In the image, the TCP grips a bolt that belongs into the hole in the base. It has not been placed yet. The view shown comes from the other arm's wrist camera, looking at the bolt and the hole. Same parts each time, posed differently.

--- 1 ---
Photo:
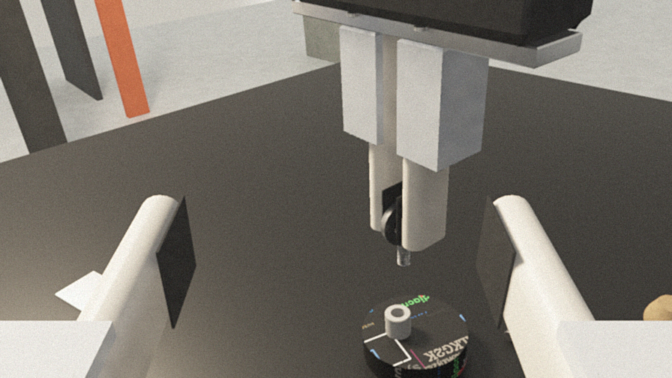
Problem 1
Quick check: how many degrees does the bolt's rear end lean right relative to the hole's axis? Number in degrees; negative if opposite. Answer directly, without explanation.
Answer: 2
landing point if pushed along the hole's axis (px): [405, 309]

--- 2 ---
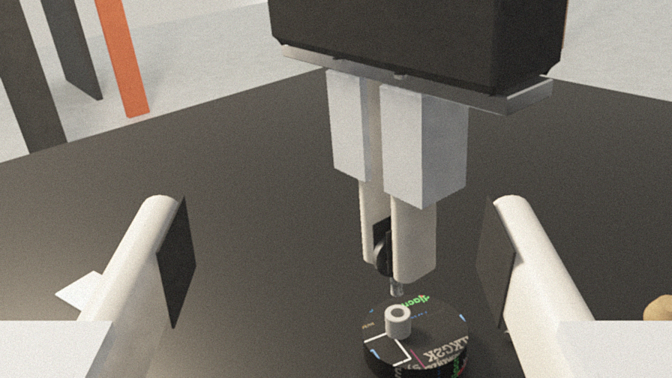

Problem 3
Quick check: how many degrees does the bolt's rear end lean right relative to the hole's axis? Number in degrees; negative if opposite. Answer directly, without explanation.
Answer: 0
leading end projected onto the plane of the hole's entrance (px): [397, 312]

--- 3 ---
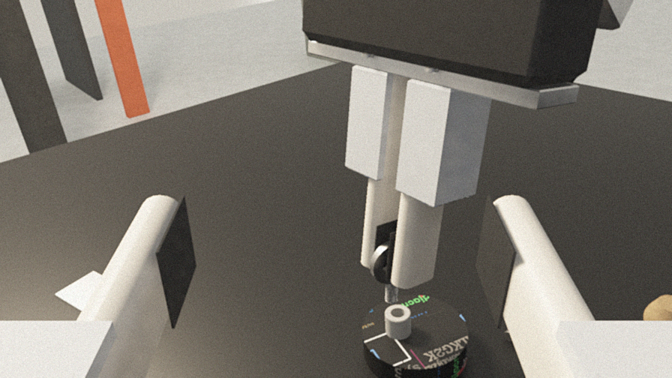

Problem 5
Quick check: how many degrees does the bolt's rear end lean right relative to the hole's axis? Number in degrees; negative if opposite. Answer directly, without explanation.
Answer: 4
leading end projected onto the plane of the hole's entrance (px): [392, 316]

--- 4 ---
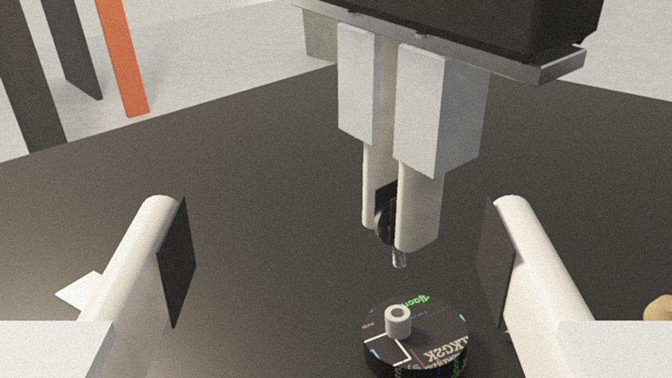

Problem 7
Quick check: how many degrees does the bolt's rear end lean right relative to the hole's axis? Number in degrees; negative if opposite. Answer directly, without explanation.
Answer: -1
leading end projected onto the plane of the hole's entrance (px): [401, 313]

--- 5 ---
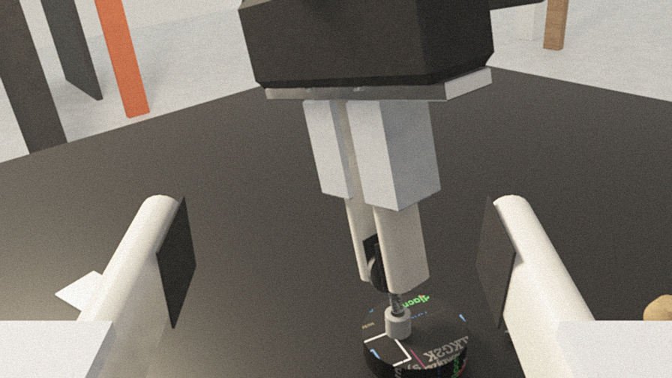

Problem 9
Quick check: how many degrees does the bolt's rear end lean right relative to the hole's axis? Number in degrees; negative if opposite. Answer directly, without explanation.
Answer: -8
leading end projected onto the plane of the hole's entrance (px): [397, 312]
